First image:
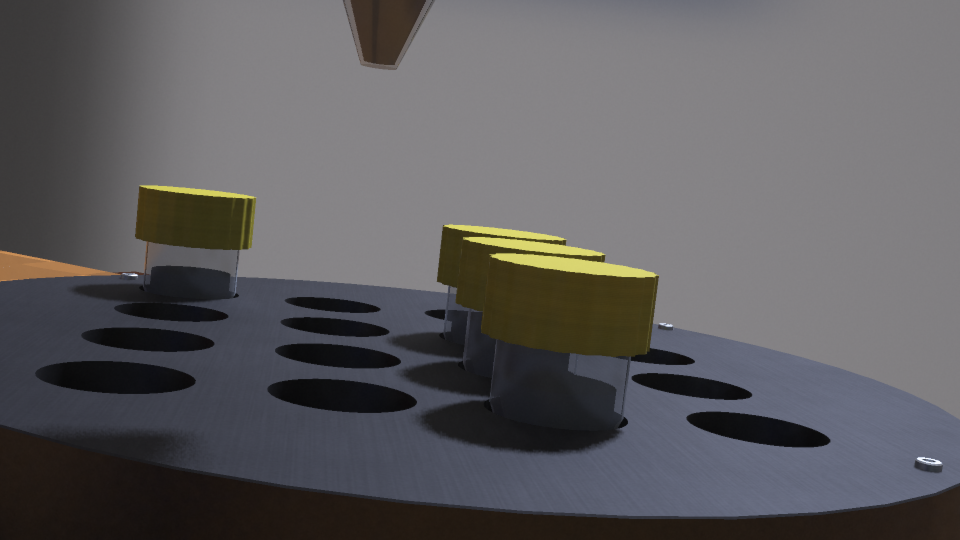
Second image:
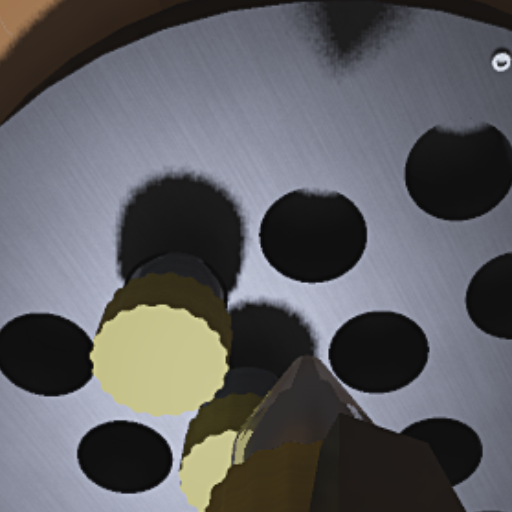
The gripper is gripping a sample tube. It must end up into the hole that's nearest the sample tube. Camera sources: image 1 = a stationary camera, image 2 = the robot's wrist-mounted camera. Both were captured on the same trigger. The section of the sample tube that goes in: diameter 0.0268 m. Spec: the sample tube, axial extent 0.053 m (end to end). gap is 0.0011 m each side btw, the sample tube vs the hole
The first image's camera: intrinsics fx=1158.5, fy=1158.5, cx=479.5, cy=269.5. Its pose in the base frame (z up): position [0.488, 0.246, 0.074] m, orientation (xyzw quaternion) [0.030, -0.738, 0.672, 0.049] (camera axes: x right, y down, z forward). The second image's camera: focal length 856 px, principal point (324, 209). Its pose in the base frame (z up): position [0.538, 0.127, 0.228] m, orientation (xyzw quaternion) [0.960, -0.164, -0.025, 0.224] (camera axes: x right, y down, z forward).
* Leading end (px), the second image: (307, 368)
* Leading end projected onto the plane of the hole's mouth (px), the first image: (344, 399)
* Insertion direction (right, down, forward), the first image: [-0.11, 0.99, 0.09]
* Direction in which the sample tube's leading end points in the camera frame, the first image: [-0.12, 0.99, 0.06]
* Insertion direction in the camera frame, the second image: [-0.03, -0.44, 0.90]
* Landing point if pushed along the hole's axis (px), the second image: (305, 225)
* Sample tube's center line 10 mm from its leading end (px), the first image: (385, 12)
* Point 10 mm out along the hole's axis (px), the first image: (347, 344)
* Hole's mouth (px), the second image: (313, 236)
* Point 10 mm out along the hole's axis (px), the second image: (313, 254)
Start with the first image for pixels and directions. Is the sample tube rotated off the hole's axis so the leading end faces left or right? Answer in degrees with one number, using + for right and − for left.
-1
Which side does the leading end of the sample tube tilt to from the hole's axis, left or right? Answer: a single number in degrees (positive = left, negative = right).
1
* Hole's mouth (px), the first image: (342, 394)
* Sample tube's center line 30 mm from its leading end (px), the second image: (309, 482)
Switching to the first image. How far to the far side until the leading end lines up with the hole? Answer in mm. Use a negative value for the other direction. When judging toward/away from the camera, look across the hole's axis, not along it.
4
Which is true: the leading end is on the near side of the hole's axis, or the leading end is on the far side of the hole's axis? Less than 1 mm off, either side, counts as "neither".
Near side
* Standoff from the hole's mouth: 63 mm
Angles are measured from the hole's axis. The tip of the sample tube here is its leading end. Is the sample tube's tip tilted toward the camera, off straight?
Yes.
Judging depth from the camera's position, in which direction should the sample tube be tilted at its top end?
Toward the camera's position
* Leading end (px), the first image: (378, 66)
